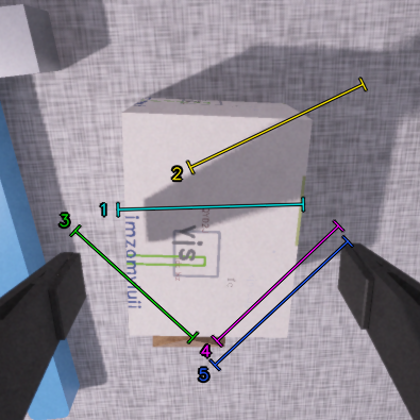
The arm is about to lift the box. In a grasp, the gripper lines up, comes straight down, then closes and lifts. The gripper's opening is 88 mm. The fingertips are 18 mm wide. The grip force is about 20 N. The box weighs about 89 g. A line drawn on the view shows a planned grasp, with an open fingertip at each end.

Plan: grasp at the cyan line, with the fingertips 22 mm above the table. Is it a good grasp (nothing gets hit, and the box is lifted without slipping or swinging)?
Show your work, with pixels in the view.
Open fingertips: [118, 209] and [303, 204]
Way in: clear.
The fingers overlap it by 31 mm from their tips.
Width at the pads: 69 mm
Once gripped, the pads press on it head-on.
Weight: about 89 g
Center of mass: [212, 211], 2 mm horizontally from the middle of where it's gripped
The pads can hold that.
Answer: Yes
